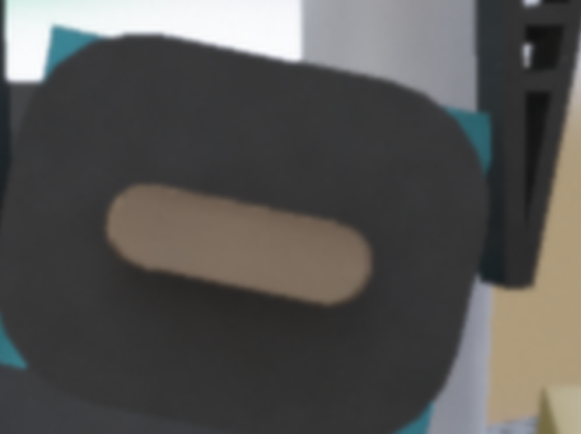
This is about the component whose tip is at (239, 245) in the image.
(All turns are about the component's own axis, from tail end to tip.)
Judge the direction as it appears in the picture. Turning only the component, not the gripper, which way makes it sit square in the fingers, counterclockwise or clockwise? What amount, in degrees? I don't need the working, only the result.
Counterclockwise, 13°
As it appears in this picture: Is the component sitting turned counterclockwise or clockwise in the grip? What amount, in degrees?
Clockwise, 13°
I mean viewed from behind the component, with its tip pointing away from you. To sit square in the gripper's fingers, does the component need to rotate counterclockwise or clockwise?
Clockwise
